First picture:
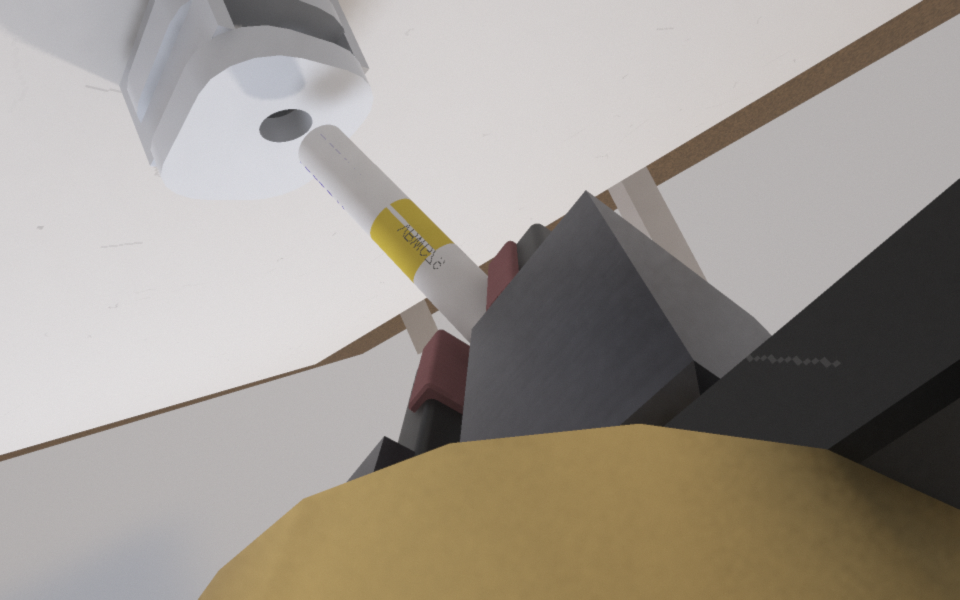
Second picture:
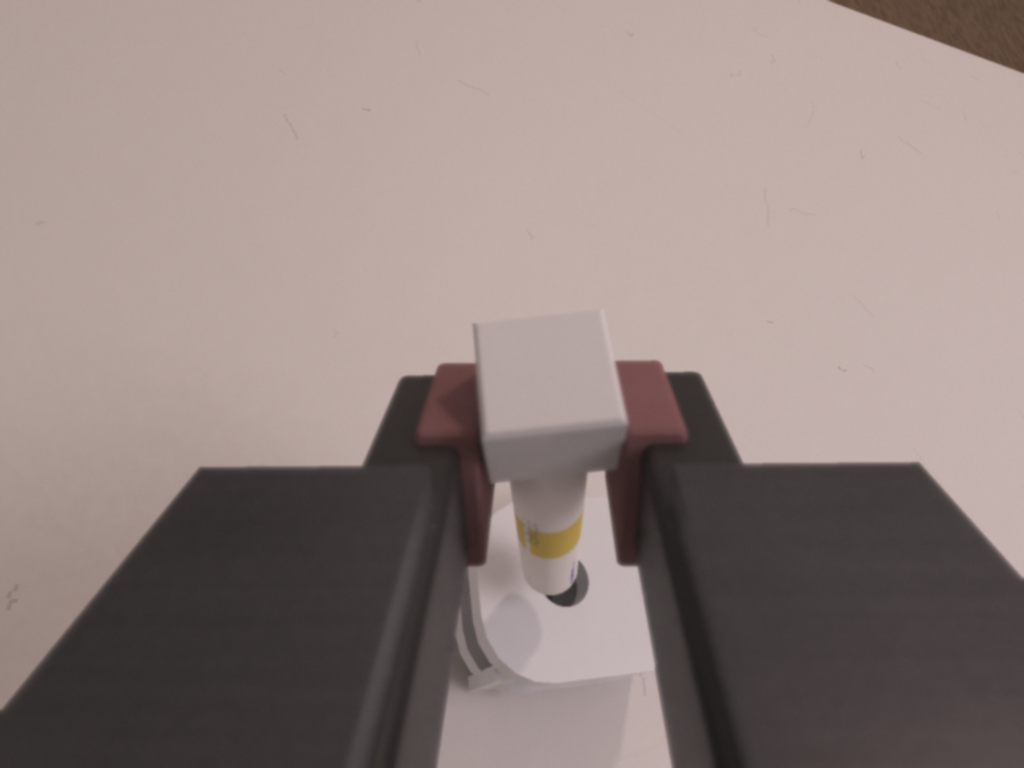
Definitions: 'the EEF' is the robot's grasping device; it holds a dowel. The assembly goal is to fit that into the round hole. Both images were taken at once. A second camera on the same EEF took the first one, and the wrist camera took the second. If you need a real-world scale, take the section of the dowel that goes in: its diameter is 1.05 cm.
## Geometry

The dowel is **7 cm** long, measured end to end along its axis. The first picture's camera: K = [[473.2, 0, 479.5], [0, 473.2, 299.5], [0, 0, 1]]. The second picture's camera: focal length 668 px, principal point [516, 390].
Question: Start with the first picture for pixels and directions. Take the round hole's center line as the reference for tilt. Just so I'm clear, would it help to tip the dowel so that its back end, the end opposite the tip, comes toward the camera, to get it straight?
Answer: No
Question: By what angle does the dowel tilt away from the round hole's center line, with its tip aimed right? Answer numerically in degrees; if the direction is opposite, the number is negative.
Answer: -16
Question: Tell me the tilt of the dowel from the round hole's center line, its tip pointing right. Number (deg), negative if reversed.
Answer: -16
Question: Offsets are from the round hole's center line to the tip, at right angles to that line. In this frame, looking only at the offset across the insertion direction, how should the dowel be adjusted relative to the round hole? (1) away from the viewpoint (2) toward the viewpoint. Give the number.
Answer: 1
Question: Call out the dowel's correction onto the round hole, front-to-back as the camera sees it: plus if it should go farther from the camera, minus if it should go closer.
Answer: +5 mm
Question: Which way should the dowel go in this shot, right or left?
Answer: It should go left.
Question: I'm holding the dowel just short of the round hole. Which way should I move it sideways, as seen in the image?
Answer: Left.
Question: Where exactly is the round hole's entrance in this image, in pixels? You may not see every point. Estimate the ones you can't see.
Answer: [286, 126]
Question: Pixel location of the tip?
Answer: [321, 147]
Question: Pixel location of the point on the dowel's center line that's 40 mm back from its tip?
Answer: [452, 281]
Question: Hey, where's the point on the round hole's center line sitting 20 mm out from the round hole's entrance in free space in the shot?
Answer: [322, 208]
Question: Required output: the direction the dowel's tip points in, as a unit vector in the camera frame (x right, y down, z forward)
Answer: [-0.67, -0.69, 0.27]
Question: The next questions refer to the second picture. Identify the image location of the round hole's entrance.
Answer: [563, 579]
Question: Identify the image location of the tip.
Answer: [549, 567]
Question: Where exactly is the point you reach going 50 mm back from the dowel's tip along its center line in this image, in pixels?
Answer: [547, 455]
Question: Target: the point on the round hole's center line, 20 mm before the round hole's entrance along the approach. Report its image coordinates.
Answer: [604, 553]
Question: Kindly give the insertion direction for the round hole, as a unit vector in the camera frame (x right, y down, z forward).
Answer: [-0.31, 0.47, 0.83]
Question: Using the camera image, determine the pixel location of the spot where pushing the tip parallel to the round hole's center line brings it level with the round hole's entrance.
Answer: [532, 579]
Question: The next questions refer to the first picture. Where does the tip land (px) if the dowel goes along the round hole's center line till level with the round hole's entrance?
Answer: [303, 105]
